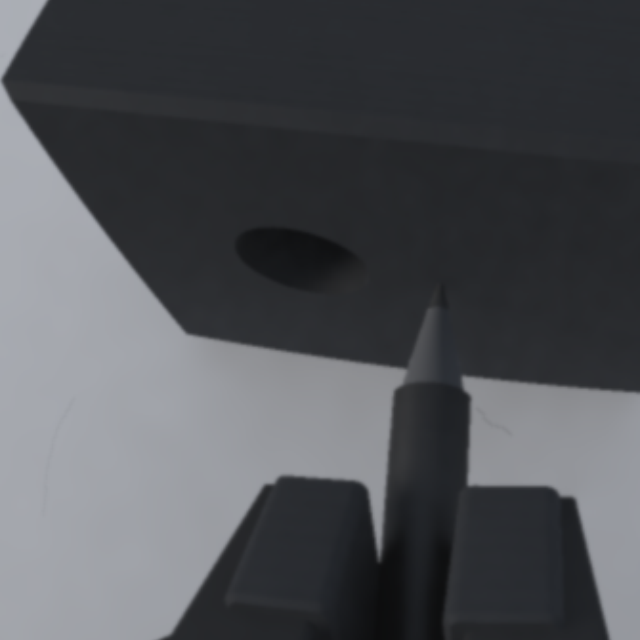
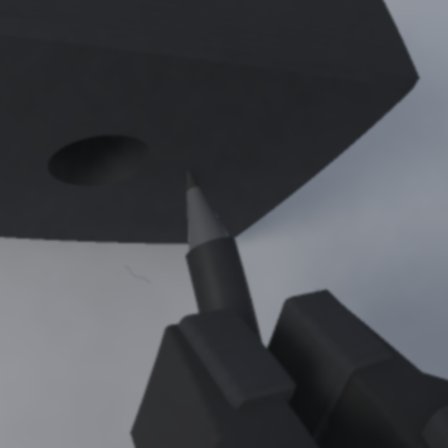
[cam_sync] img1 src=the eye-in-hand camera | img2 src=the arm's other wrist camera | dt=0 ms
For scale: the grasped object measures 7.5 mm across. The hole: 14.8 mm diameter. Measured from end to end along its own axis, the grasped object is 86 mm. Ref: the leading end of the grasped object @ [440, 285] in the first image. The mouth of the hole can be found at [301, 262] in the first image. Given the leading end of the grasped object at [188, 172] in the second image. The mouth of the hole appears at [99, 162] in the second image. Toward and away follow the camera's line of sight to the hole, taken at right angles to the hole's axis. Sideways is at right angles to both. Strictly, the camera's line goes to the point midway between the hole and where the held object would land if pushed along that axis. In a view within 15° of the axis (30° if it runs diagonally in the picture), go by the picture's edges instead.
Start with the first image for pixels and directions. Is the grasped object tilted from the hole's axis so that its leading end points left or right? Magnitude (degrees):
left, 4 degrees
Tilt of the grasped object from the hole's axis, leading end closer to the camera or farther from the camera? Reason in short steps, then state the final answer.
If it were straight, the grasped object would be seen about 65° from end-on
It's seen about 60° from end-on
Its tail end leans 65 - 60 = 5° closer to the camera, so its leading end points farther from the camera
Answer: farther
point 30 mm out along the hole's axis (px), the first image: [237, 544]
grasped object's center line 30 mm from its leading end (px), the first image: [422, 576]
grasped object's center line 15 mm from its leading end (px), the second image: [215, 266]
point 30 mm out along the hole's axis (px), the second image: [116, 381]
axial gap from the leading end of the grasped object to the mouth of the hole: 0.2 mm
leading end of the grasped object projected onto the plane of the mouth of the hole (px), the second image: [187, 171]
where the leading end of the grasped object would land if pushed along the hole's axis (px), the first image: [440, 284]
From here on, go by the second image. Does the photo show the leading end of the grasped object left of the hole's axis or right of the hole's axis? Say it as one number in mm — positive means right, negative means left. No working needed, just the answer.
12.5
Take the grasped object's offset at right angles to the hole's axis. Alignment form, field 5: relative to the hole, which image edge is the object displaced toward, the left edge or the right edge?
Right edge
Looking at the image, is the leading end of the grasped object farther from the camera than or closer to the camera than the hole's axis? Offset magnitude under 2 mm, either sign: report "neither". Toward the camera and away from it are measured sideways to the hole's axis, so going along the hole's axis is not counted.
farther
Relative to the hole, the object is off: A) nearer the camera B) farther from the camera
B
